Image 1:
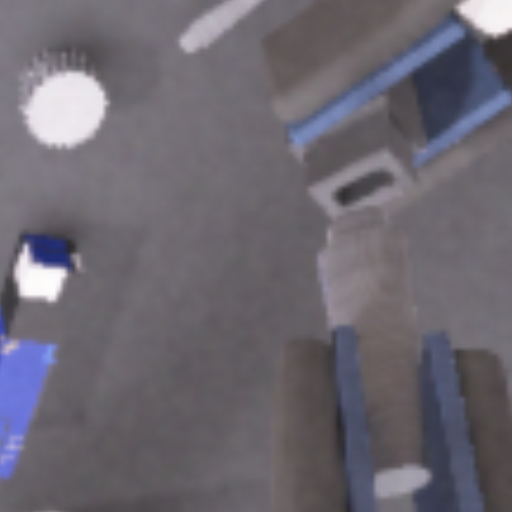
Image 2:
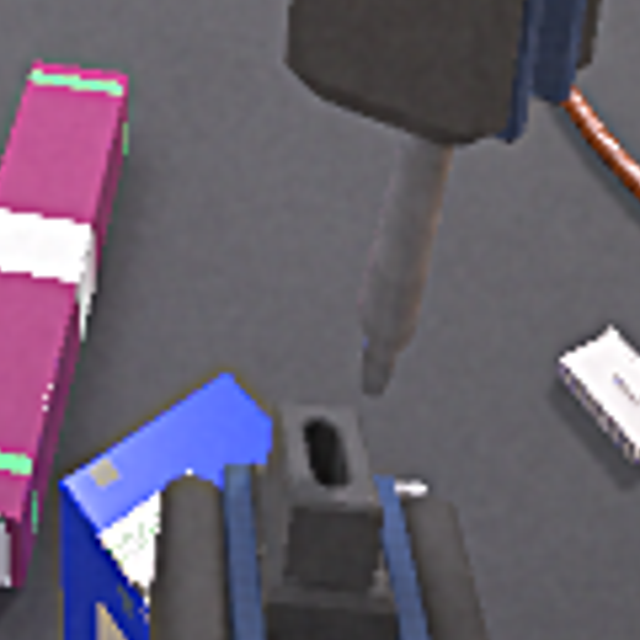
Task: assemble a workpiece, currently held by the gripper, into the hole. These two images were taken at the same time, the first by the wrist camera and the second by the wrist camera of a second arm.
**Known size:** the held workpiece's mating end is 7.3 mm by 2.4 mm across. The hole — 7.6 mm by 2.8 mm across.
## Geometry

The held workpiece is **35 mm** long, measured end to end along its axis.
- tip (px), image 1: (357, 215)
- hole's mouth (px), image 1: (363, 188)
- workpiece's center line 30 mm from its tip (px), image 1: (389, 435)
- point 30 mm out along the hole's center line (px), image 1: (395, 412)
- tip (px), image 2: (372, 375)
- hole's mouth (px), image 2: (326, 451)
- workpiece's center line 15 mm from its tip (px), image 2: (413, 201)
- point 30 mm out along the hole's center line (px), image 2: (369, 87)
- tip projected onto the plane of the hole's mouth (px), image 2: (362, 455)
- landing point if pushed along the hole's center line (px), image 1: (351, 172)

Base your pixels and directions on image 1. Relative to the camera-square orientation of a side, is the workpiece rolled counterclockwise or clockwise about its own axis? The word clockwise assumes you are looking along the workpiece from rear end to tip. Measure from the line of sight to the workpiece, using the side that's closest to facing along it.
counterclockwise

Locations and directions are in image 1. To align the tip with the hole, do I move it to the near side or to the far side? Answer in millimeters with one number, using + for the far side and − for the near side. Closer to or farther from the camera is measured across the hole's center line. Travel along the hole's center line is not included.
2.6

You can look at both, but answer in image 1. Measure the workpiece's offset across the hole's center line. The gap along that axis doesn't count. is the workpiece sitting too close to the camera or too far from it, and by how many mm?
too close to the camera, 2.6 mm

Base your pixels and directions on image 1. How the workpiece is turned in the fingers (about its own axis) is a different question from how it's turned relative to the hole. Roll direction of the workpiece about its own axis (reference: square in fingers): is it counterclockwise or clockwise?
counterclockwise

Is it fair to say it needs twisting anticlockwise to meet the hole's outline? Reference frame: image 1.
Yes

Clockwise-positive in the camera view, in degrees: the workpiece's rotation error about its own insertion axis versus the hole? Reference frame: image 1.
15°

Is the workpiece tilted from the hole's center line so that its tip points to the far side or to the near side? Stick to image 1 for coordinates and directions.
far side

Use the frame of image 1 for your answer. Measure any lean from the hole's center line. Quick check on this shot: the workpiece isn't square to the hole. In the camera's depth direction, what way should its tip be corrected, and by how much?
Toward the camera, 5°

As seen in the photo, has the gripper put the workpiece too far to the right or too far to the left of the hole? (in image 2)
It has put it too far to the right.

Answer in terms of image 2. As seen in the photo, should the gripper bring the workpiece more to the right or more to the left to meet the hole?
It should bring it more to the left.
